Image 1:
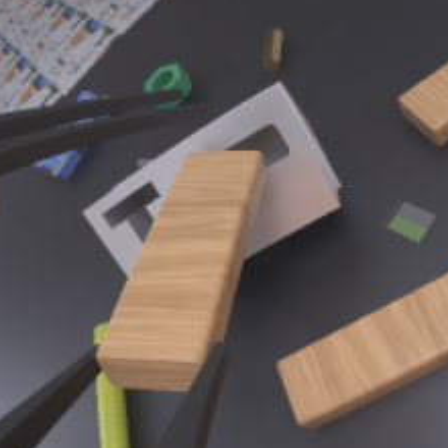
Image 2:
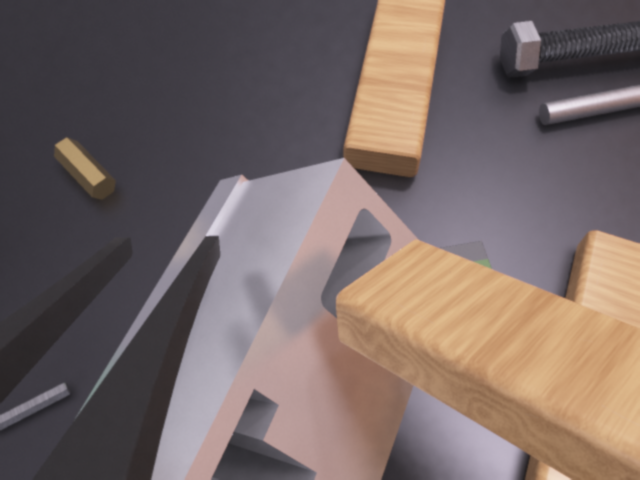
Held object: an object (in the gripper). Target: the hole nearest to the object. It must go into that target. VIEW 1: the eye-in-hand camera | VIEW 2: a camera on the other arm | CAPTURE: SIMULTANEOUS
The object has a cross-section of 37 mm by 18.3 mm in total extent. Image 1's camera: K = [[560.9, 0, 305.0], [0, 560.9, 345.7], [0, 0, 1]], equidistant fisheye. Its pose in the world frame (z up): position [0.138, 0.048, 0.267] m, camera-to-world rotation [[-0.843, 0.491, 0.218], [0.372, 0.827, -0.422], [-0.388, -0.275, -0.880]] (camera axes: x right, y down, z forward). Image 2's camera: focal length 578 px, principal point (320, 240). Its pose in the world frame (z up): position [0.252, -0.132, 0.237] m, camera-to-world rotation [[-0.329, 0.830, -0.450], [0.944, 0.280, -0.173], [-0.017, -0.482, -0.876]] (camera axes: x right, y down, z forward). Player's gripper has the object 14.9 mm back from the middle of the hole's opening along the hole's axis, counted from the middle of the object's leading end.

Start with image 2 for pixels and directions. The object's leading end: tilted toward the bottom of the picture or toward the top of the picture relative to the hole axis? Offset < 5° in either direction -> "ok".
up
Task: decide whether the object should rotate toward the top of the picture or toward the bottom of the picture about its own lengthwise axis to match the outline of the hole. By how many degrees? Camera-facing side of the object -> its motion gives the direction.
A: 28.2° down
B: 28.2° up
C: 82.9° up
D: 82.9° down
A
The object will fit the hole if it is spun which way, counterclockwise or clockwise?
counterclockwise
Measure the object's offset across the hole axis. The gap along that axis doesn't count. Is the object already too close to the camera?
Yes
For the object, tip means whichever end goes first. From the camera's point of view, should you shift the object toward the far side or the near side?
The far side
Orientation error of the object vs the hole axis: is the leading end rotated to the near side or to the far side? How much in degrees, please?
near side, 5.9°
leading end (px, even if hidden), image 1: (226, 166)
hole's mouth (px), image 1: (250, 156)
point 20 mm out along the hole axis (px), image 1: (245, 162)
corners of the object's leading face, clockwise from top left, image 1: (187, 153), (260, 151), (264, 179), (193, 181)
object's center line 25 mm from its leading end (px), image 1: (214, 196)
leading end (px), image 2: (378, 288)
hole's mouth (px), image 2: (358, 267)
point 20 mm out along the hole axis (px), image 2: (408, 265)
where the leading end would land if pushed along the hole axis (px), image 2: (341, 288)
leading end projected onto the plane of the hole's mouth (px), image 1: (230, 161)
